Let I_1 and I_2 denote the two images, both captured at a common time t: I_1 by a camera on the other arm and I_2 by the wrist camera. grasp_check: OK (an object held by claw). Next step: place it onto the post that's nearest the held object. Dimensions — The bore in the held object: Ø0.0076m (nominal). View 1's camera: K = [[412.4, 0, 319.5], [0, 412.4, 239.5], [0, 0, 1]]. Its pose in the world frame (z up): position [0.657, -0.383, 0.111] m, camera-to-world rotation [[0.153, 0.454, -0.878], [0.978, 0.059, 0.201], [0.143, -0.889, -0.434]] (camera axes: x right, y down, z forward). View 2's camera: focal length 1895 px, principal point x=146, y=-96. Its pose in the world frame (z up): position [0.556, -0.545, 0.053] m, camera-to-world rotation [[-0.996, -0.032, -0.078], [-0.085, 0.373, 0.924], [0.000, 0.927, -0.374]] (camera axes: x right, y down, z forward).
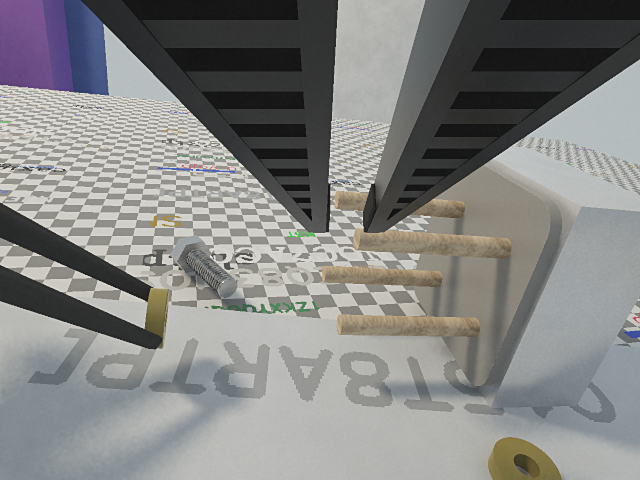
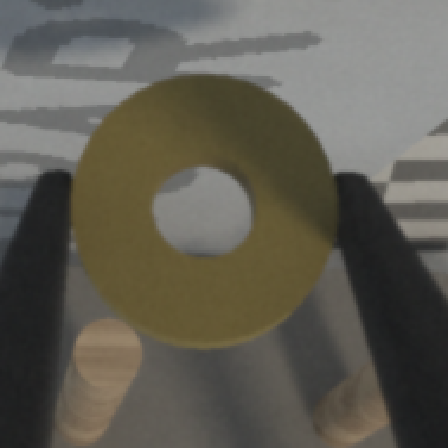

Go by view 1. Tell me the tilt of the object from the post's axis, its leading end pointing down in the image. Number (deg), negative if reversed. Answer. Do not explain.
1
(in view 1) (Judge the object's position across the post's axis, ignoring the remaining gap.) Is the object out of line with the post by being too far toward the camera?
No
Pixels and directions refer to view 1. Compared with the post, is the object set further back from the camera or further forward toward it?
Further back
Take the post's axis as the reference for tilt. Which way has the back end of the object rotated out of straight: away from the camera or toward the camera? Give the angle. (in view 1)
Toward the camera, 6°
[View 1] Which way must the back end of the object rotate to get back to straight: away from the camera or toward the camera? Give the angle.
Away from the camera, 6°
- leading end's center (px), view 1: x=166, y=318
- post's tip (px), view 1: x=339, y=324
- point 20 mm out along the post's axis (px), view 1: x=282, y=323
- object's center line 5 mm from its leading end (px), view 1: x=150, y=317
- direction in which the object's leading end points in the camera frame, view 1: [0.95, 0.09, 0.30]
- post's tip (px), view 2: x=108, y=353
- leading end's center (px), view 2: x=201, y=216
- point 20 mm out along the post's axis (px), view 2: x=122, y=320
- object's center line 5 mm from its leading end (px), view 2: x=204, y=206
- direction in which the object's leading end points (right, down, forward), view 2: [-0.01, 0.31, 0.95]
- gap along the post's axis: 59 mm
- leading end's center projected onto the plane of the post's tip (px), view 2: x=139, y=341
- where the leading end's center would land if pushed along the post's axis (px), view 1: x=336, y=321
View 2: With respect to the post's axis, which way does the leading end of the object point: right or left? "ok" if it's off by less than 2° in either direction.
right
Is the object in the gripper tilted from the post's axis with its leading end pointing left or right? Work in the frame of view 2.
right
